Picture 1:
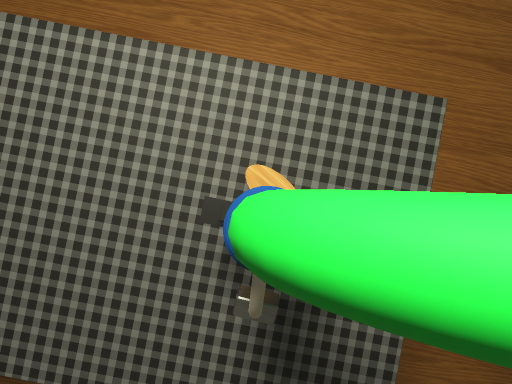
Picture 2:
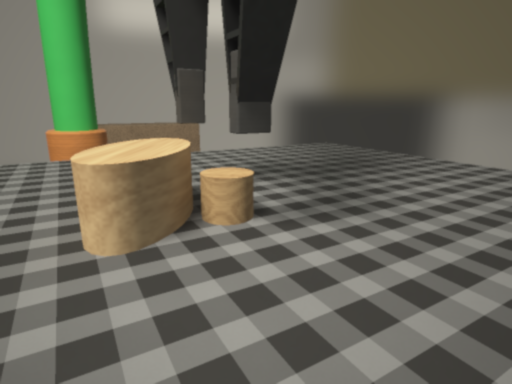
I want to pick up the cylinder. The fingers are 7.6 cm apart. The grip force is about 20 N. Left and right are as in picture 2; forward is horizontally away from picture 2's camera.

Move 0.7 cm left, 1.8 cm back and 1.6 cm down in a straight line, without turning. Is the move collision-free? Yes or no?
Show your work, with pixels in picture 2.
Path of the gripper's tip: [215, 126] to [198, 159]
Height above the table: 5.0 cm to 3.4 cm
After 1.8 cm, a finger hits the oval wooden block at [166, 141].
Answer: No
